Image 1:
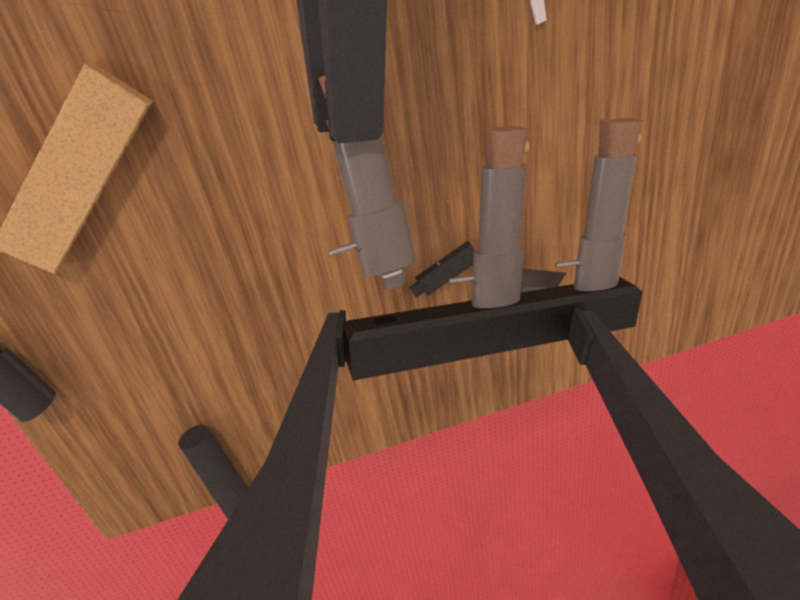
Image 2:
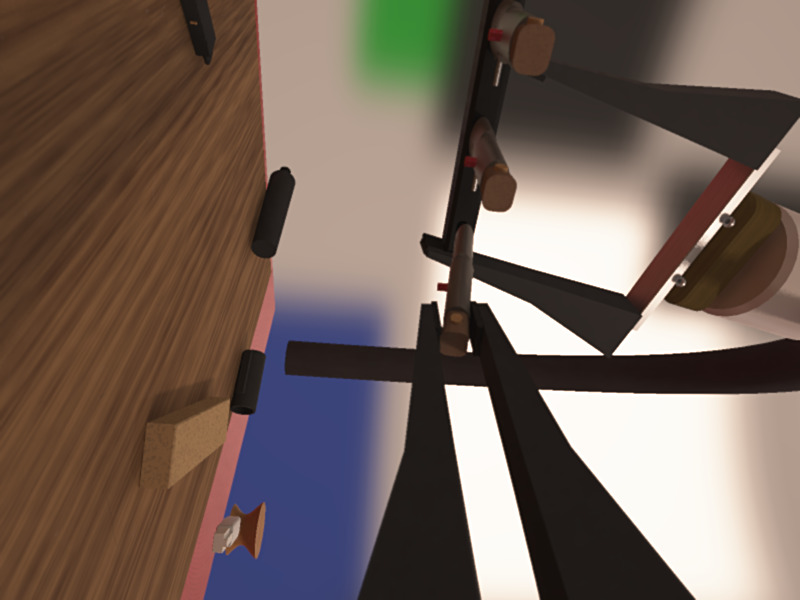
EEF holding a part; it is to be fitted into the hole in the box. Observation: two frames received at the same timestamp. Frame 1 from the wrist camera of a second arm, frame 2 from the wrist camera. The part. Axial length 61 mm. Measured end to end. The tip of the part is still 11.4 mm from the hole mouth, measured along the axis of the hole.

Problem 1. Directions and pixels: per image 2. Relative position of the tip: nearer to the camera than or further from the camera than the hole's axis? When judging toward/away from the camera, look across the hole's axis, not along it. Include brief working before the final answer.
Image 2: tip at [465, 233], hole at [461, 229]
Image 1: tip at [394, 285], hole at [384, 320]
Let g be the gap along the axis, d the offset away from image 2's camera, and s the offset to the right in image 2
s ≈ 1.2 mm
In image 2 it looks 1.9 mm out along the axis: 0.45 g + 0.9 d - 0.01 s = 1.9
In image 1 it looks 10.5 mm out along the axis: 0.88 g - 0.25 d - 0.4 s = 10.5
Solving: g = 11.5 mm, d = -3.6 mm
Answer: Nearer
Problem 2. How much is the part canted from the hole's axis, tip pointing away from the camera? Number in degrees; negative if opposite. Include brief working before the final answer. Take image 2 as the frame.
If it were straight, the part would be seen about 27° from end-on
It's seen about 35° from end-on
Its rear end leans 35 - 27 = 8° further from the camera, so its tip points nearer to the camera
Answer: -8
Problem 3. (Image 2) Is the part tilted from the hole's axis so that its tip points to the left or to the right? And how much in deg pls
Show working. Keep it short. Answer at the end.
Tip at [465, 233]
50 mm back along its center line: [456, 320]
If it were straight, that would be at [477, 302]
The difference has a component of 24.8 px to the left
At about 3.06 px/mm, that's 24.8 / 3.06 = 8.1 mm
Its rear end leans asin(8.1 / 50) = 9° that way, so its tip points to the right
Answer: 9° right
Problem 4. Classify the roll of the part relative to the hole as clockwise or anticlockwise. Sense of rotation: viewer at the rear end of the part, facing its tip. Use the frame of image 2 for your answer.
Anticlockwise
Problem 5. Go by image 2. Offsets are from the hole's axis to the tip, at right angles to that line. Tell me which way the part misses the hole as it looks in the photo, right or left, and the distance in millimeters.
Right, 1.2 millimeters
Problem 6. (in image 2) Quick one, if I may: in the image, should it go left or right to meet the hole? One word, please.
left
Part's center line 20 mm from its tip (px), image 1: [379, 223]
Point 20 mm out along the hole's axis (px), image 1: [381, 260]
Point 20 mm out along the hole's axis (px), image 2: [465, 251]
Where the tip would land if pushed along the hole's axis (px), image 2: [462, 221]
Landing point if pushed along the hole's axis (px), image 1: [396, 318]
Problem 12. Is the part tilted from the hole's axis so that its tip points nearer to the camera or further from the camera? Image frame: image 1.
Nearer
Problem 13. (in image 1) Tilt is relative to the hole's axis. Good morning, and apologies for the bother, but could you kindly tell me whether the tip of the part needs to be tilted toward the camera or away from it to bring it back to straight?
Away
